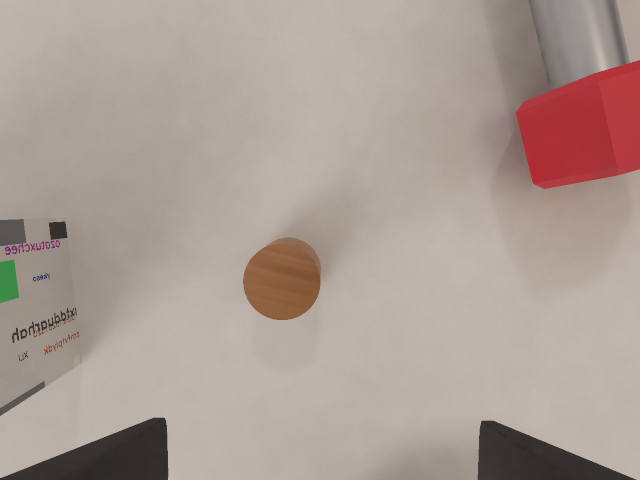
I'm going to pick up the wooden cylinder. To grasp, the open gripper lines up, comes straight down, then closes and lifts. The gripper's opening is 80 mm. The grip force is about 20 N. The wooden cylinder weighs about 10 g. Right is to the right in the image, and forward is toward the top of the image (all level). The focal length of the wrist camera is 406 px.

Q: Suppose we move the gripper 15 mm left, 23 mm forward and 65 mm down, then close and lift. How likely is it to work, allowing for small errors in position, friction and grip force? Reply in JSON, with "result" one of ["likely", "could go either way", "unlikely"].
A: {"result": "likely"}

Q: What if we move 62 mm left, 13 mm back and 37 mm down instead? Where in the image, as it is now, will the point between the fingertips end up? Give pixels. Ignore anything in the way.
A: [146, 424]

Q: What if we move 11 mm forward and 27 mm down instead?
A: [322, 368]

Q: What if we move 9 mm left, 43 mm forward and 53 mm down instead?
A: [299, 259]

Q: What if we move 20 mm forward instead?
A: [322, 377]

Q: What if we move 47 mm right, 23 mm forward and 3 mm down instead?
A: [505, 360]
